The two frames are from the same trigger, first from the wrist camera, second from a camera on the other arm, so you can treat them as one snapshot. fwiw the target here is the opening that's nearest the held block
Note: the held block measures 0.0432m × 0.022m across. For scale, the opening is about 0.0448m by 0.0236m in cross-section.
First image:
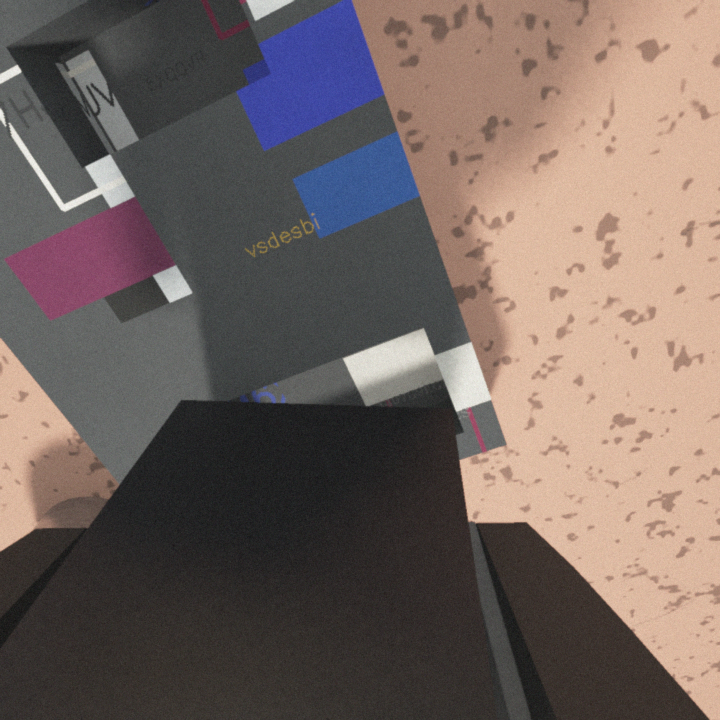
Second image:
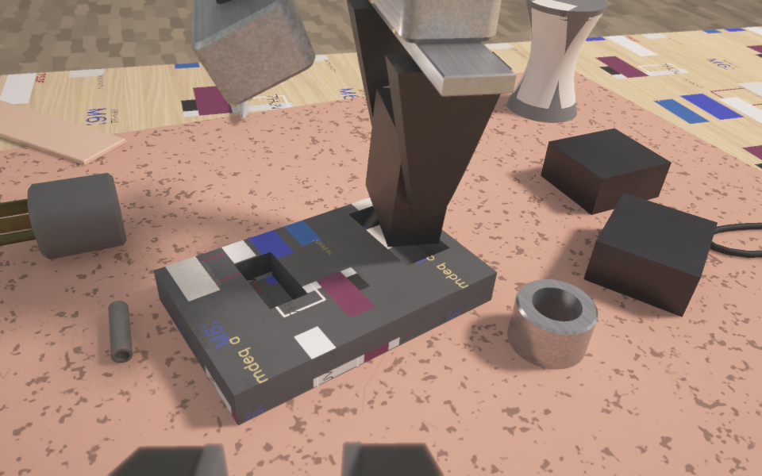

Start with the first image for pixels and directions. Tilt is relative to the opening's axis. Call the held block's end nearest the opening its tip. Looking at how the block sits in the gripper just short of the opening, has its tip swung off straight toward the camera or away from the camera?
Its tip has swung 3° toward the camera.
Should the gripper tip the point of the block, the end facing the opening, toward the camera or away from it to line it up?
Away from it
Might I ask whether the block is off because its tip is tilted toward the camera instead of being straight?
Yes
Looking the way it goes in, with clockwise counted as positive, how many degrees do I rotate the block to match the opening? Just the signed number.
-22
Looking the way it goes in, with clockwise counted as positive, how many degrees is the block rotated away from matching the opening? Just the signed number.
+22
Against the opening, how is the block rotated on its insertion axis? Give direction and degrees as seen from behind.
Clockwise 22°
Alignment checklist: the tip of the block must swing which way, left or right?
left
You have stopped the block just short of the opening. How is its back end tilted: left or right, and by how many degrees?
Left, 5°
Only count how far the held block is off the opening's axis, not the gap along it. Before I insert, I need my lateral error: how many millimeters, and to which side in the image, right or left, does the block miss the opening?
1.9 mm, left
